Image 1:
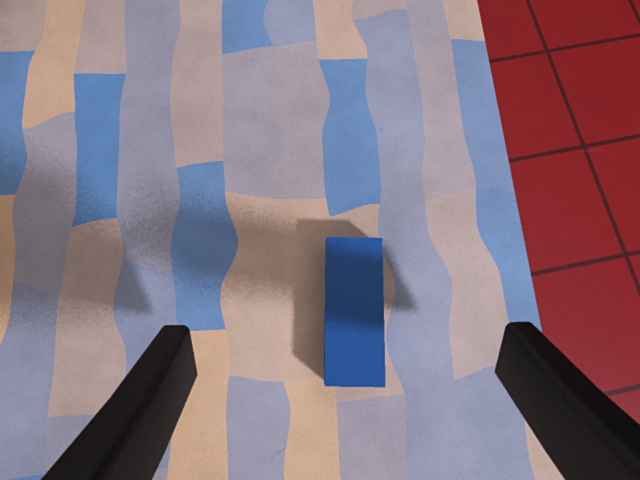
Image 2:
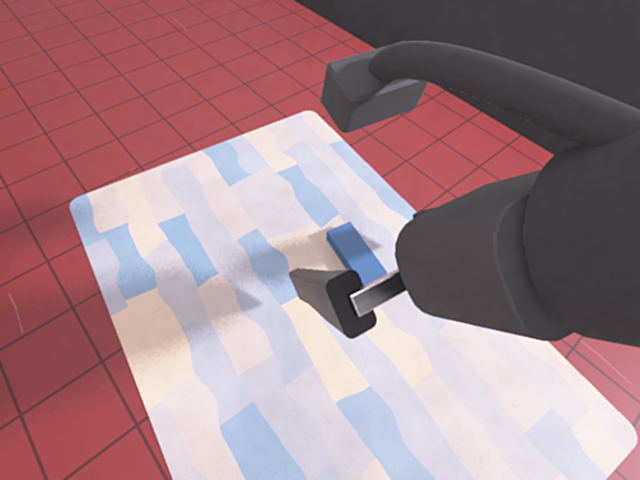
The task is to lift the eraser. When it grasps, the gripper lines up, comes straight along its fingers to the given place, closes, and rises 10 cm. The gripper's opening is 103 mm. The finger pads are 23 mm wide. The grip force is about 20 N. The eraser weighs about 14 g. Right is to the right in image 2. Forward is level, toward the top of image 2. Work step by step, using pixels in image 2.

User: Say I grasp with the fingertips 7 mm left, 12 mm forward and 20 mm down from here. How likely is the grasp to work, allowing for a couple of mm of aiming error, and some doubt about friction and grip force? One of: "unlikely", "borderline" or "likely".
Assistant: Open fingertips: (296, 279) and (400, 229)
Their height above the table: 12 mm
Way in: clear.
The fingers overlap it by 8 mm from their tips.
Width at the pads: 23 mm
Once gripped, the pads press on it head-on.
Weight: about 14 g
Center of mass: (355, 255)
The pads can hold that.
Answer: likely
